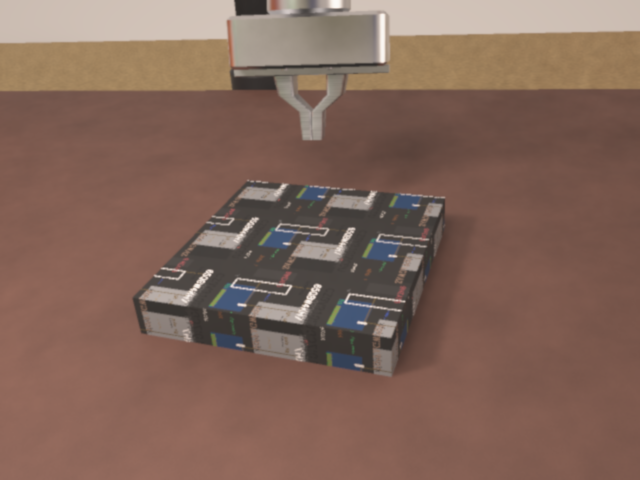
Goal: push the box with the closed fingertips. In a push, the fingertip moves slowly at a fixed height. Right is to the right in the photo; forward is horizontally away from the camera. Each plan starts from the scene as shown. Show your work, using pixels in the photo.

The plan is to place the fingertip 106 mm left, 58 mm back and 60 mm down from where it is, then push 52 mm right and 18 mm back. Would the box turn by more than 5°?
Center of mass: (305, 259)
Path: (183, 246) to (247, 254)
The line of the push goes through the center of mass.
That leaves almost no lever to turn it.
Answer: No

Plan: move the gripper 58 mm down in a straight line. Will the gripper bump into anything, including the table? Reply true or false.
Path of the gripper's tip: (313, 138) to (318, 202)
Height above the table: 73 mm to 15 mm
After 43 mm, a finger hits the box at (308, 185).
Answer: true

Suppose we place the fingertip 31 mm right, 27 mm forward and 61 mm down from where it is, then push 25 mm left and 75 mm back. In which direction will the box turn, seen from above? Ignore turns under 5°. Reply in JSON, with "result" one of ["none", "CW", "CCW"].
Center of mass: (305, 259)
Path: (353, 189) to (325, 232)
Looking along the push, its line passes 1 mm right of the center of mass.
That leaves almost no lever to turn it.
Answer: {"result": "none"}

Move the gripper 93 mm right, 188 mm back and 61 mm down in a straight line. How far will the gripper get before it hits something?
Path of the gripper's tip: (313, 138) to (470, 337)
Height above the table: 73 mm to 12 mm
After 150 mm, a finger hits the box at (401, 257).
Answer: About 150 mm

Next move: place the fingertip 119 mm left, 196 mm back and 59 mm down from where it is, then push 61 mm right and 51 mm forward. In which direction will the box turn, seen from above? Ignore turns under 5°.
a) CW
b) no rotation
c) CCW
Center of mass: (305, 259)
Path: (120, 360) to (231, 306)
Looking along the push, its line passes 10 mm right of the center of mass.
The fingertip meets that side 32° from head-on, so it slides along it, and the force ends up near the center of mass.
Answer: b

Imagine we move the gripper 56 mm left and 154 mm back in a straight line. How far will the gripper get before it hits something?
Path of the gripper's tip: (313, 138) to (220, 235)
Height above the table: 73 mm to 73 mm
Nothing is in the way.
Answer: All the way
